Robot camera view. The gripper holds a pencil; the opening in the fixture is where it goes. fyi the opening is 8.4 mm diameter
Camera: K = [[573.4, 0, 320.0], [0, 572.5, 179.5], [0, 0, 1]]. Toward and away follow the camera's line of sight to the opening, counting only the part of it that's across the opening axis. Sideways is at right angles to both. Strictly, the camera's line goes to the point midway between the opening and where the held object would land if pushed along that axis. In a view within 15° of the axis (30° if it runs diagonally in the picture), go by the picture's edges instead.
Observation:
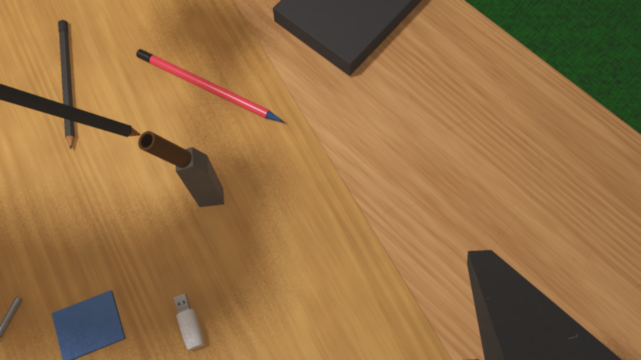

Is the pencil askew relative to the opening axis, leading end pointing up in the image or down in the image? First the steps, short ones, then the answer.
Leading end at [140, 134]
50 mm back along its center line: [65, 111]
If it were straight, that would be at [68, 98]
The difference has a component of 12.9 px down in the image
At about 2.12 px/mm, that's 12.9 / 2.12 = 6.1 mm
Its back end leans asin(6.1 / 50) = 7° that way, so its leading end points up in the image
Answer: up
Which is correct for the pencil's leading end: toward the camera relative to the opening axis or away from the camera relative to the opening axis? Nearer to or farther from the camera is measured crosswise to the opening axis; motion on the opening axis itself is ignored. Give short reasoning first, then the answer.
Leading end at [140, 134], opening at [146, 140]
Gap along the axis ≈ 10.2 mm
Pushed straight in, it lands at [152, 140]
Its miss has a component of 5.4 px toward the camera
Scale that way ≈ 1.29 px/mm
Offset = 5.4 / 1.29 = 4.2 mm
Answer: toward
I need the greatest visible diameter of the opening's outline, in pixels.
15
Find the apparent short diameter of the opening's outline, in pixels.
11
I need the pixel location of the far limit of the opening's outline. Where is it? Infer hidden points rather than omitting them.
[141, 138]
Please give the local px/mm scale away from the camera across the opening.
1.3
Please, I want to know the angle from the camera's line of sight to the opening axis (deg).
46
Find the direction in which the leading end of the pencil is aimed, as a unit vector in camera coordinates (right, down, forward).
[0.43, 0.15, 0.89]
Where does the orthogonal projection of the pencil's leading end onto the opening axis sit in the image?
[134, 134]
